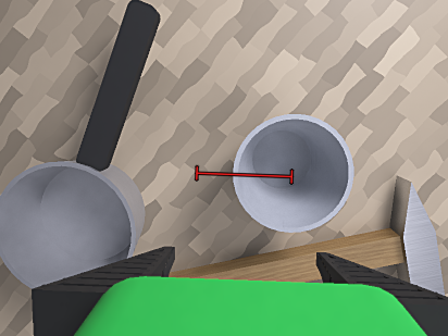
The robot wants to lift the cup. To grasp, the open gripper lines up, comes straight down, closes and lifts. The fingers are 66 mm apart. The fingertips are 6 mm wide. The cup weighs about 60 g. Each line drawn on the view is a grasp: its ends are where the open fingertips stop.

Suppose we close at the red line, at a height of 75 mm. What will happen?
The fingers miss it, and close on air.
